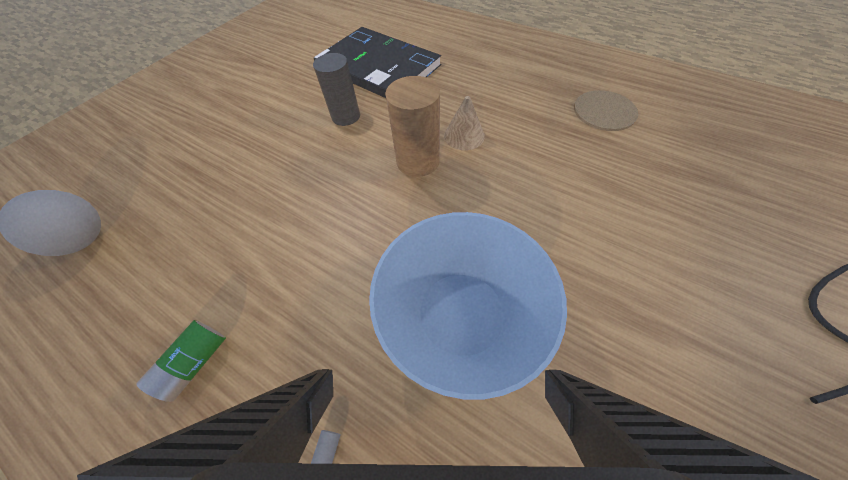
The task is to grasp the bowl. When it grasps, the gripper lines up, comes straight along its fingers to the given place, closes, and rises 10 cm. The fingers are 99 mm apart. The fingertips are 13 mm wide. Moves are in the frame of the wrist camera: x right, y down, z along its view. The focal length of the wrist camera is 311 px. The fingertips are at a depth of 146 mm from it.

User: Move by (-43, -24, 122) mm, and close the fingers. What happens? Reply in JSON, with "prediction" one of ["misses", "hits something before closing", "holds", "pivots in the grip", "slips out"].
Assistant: {"prediction": "pivots in the grip"}

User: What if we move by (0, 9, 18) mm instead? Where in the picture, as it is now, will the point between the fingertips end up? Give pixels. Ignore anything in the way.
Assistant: (436, 384)

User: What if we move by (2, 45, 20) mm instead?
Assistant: (439, 450)
